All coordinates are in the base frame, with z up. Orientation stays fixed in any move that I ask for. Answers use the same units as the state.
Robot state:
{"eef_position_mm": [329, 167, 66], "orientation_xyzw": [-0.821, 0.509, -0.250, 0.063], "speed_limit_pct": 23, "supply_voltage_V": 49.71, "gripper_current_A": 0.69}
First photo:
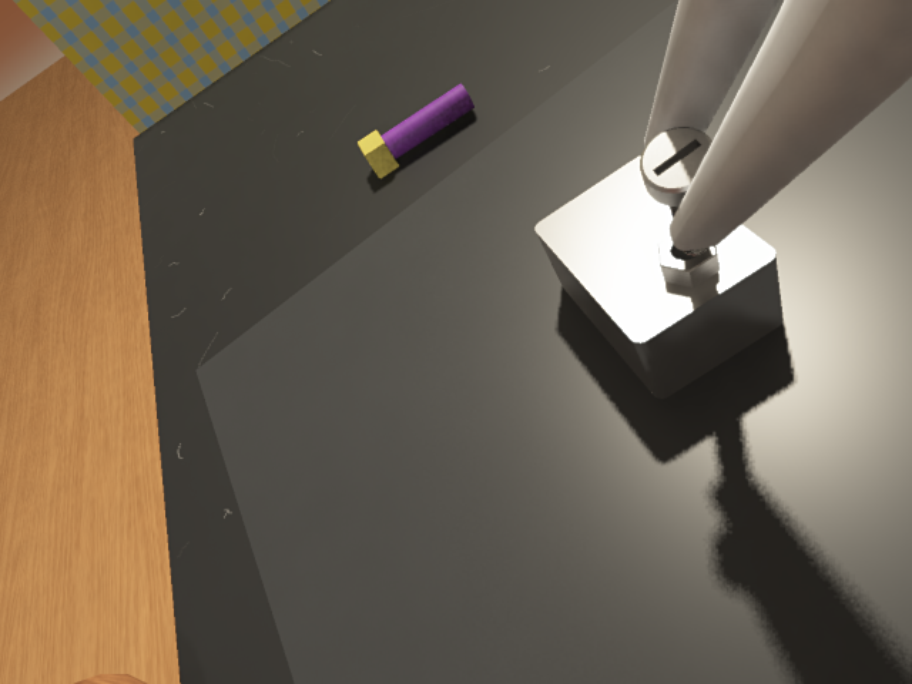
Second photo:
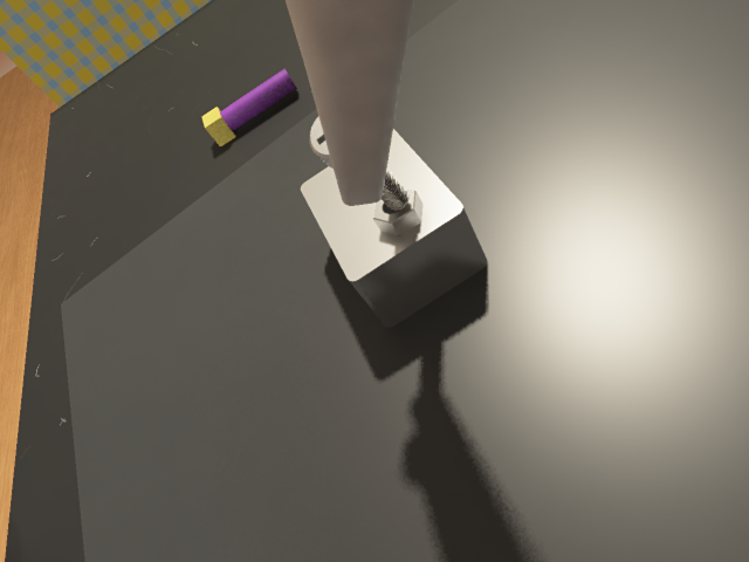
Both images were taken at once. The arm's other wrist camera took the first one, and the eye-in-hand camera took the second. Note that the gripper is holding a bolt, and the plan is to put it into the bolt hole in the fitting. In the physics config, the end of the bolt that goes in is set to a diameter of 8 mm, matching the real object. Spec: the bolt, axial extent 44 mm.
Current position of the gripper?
[329, 167, 66]
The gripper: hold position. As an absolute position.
[329, 167, 66]
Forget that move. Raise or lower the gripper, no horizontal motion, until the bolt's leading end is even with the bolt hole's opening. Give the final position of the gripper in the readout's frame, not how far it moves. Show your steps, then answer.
Now at [329, 167, 66]
Move by [0, 0, -3]
x: 329 + 0 = 329
y: 167 + 0 = 167
z: 66 - 3 = 63
Answer: [329, 167, 63]
